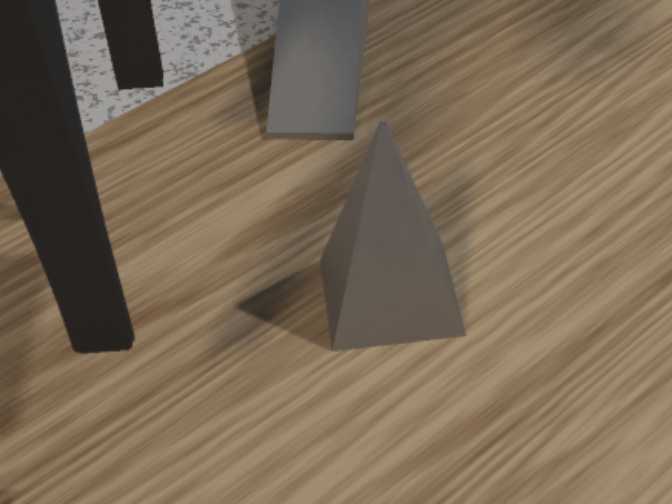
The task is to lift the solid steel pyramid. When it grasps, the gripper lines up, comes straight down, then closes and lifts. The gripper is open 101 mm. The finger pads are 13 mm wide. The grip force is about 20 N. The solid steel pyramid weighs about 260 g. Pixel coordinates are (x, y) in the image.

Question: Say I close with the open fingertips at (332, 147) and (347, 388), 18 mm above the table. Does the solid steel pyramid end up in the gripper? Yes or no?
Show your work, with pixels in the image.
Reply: Way in: clear.
The fingers overlap it by 24 mm from their tips.
Width at the pads: 27 mm
Once gripped, the pads press on it about 15° from head-on.
Weight: about 260 g
Center of mass: (388, 255), 11 mm horizontally from the middle of where it's gripped
The pads can hold that.
Answer: Yes
